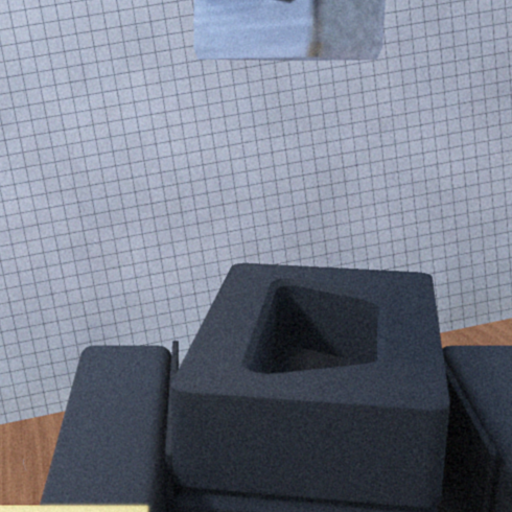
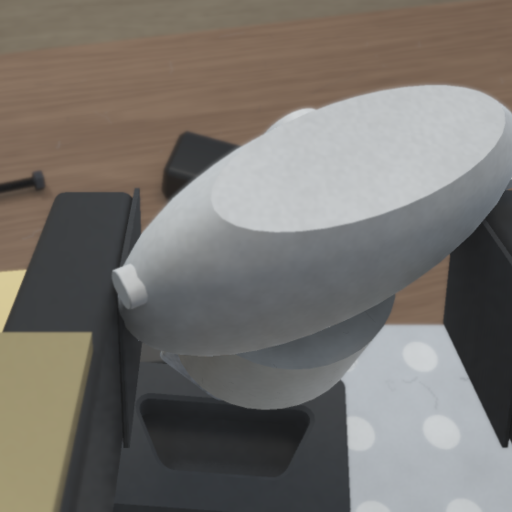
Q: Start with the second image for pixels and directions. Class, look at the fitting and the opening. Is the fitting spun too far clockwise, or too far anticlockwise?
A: anticlockwise
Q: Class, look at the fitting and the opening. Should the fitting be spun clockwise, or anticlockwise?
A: clockwise
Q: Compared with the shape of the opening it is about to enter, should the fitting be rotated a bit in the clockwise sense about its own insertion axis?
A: Yes
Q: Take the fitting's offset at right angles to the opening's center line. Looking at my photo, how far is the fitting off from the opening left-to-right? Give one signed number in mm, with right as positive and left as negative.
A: +0.6 mm
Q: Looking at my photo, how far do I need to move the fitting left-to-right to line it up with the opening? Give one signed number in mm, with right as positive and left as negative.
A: -0.6 mm
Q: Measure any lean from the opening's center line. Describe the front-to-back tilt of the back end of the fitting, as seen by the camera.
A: Leaning away from the camera
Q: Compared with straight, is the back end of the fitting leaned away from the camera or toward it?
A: Away from the camera
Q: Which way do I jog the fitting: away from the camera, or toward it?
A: toward
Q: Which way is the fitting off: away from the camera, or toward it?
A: away
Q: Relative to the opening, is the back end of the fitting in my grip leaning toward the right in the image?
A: Yes
